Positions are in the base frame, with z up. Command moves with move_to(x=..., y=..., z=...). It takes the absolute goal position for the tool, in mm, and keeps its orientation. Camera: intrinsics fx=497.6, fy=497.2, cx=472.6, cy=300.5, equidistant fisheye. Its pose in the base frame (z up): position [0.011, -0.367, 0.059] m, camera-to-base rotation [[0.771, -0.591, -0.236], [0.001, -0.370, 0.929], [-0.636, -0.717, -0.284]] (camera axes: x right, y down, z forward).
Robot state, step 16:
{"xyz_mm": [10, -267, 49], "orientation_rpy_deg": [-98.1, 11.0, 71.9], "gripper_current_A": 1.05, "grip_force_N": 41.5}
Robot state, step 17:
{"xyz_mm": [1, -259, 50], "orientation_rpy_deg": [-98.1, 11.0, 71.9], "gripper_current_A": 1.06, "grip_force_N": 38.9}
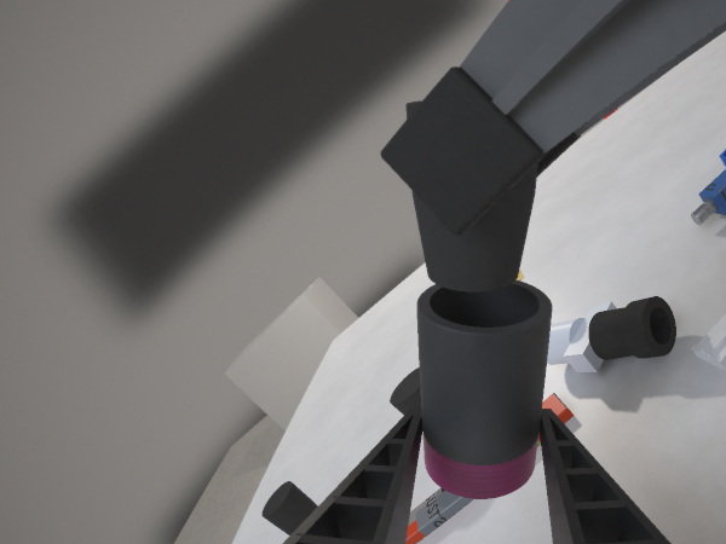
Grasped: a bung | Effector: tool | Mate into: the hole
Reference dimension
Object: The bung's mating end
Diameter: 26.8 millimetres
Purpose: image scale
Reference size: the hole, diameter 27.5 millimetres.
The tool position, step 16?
[10, -267, 49]
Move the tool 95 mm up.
move_to(x=1, y=-259, z=145)
